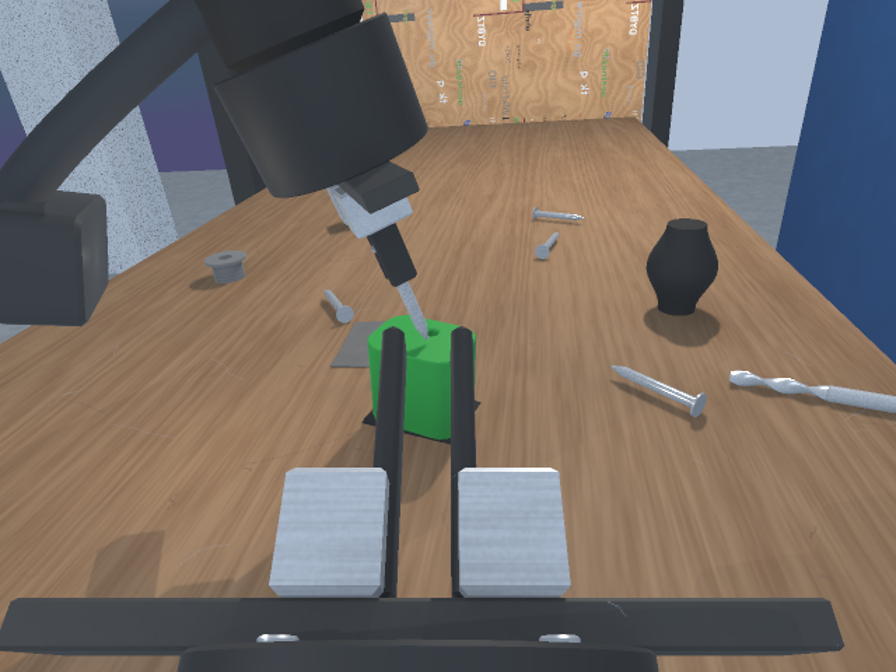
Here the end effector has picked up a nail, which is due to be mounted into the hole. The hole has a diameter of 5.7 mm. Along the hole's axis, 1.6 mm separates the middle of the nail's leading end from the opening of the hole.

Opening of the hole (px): (431,332)
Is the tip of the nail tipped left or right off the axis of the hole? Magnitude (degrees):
Right, 20 deg
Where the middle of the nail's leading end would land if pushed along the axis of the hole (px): (427,343)
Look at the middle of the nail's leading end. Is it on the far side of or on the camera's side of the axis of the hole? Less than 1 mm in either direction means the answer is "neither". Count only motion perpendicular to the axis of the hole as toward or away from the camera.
Camera's side
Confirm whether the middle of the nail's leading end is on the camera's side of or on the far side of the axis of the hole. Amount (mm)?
Camera's side, 10 mm
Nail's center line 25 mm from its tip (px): (405,290)
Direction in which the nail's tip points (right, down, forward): [0.34, 0.80, 0.50]
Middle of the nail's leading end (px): (427,340)
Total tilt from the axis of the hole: 20 deg
